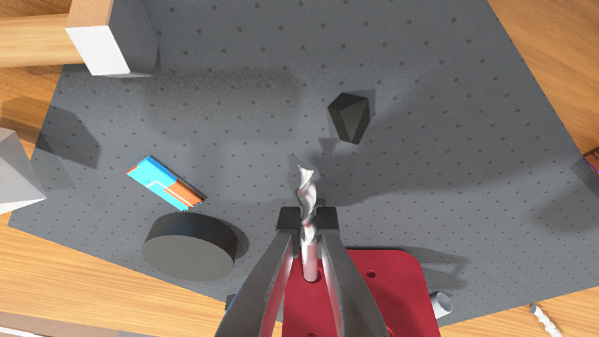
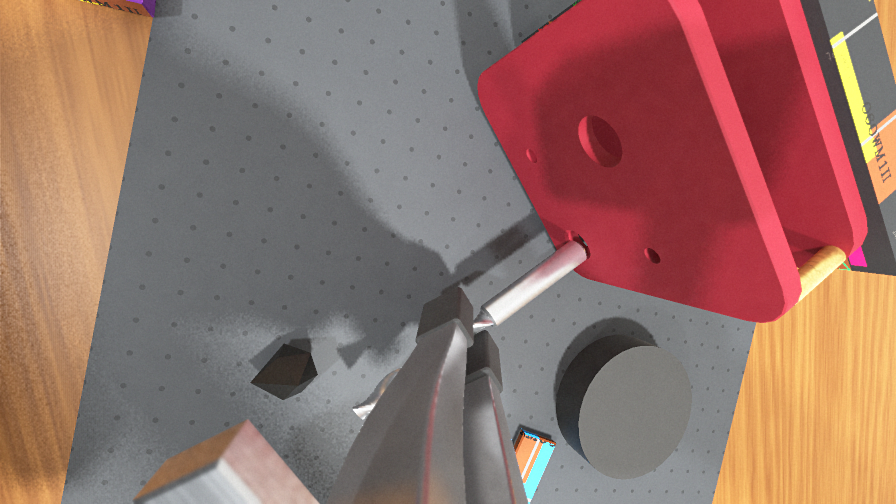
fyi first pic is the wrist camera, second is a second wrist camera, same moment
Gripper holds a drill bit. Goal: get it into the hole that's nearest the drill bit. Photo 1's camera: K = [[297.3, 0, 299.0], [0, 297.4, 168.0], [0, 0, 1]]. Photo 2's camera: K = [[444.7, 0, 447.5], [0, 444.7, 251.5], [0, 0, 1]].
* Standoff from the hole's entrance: 1 mm
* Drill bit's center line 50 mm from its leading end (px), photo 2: [466, 332]
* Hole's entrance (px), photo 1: [312, 273]
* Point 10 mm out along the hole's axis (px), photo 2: [556, 260]

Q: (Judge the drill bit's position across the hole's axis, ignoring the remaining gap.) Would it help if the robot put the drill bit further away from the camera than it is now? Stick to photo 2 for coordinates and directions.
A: Yes

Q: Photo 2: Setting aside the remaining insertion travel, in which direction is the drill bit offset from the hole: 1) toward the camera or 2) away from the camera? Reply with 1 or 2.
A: 1
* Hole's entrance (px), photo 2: [577, 244]
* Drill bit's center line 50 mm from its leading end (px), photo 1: [308, 227]
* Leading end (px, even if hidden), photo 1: [310, 275]
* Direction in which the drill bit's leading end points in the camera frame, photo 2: [0.81, -0.55, 0.21]
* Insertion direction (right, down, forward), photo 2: [0.81, -0.55, 0.21]
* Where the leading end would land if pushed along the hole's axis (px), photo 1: [310, 276]
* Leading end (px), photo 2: [579, 249]
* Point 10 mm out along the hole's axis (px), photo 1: [312, 265]
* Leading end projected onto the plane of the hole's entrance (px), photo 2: [581, 247]

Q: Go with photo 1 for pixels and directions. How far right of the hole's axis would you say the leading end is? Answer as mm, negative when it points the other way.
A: -1

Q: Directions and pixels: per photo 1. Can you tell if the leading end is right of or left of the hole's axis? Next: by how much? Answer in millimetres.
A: Left, 1 mm
